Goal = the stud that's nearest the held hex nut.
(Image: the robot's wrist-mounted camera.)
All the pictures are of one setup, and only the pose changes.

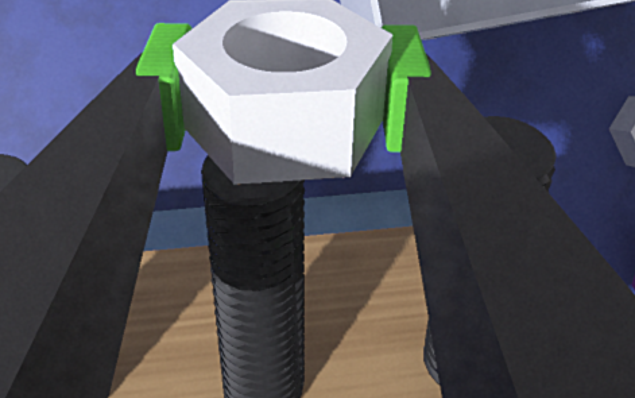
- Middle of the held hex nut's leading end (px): [285, 121]
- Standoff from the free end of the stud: 10.0 mm

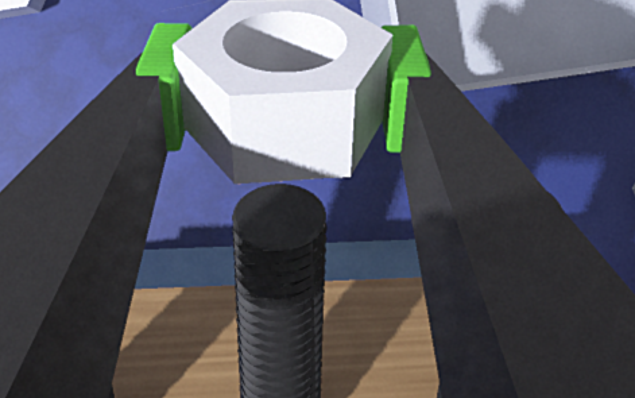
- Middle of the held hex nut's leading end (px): [285, 121]
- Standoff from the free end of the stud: 25.2 mm

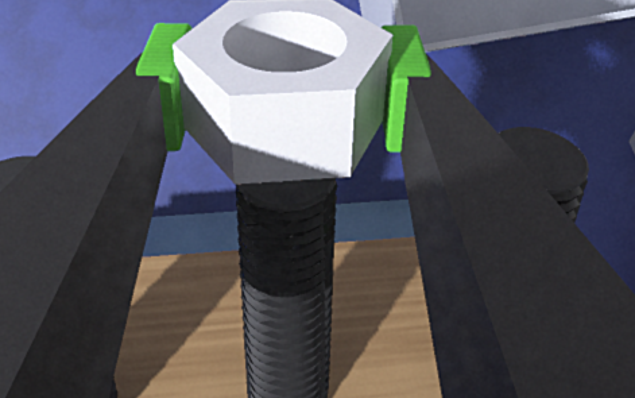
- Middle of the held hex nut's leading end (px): [285, 121]
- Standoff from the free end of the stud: 11.5 mm

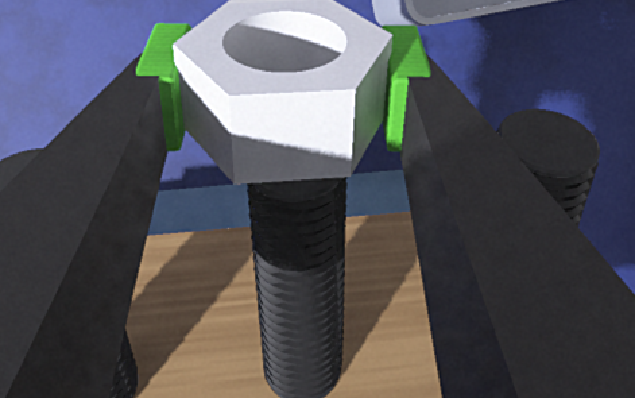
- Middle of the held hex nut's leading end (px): [285, 121]
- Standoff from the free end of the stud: 9.9 mm

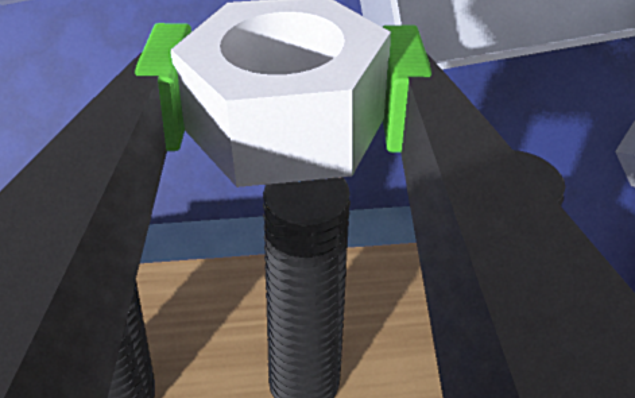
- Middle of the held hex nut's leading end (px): [287, 121]
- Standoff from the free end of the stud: 28.9 mm

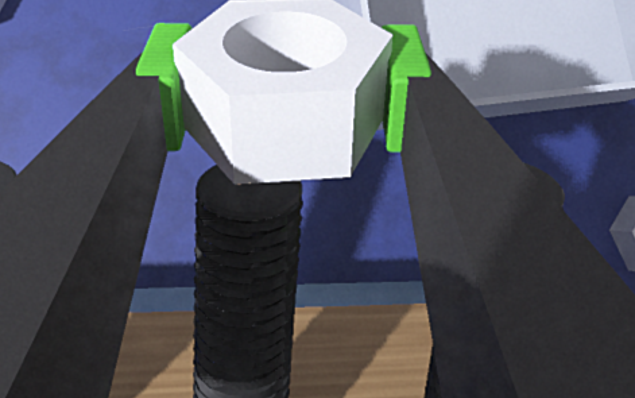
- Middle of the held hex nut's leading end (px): [285, 121]
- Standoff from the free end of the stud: 10.9 mm

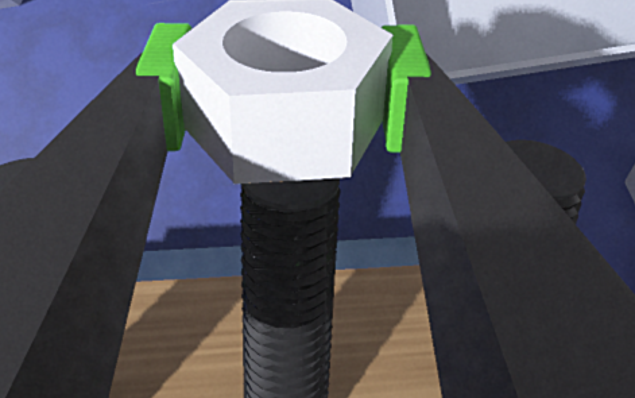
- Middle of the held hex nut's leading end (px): [285, 121]
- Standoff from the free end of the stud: 13.6 mm

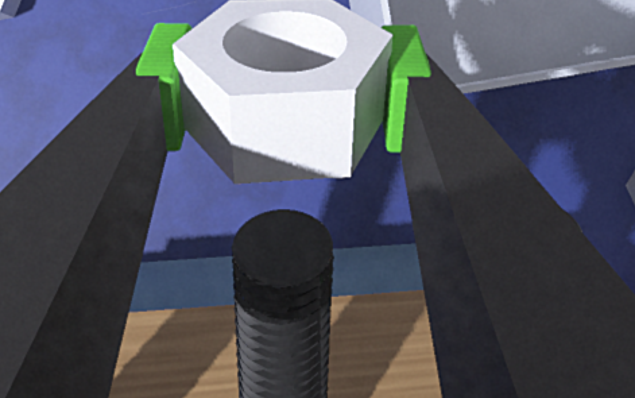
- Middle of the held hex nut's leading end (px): [285, 121]
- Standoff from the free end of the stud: 24.0 mm
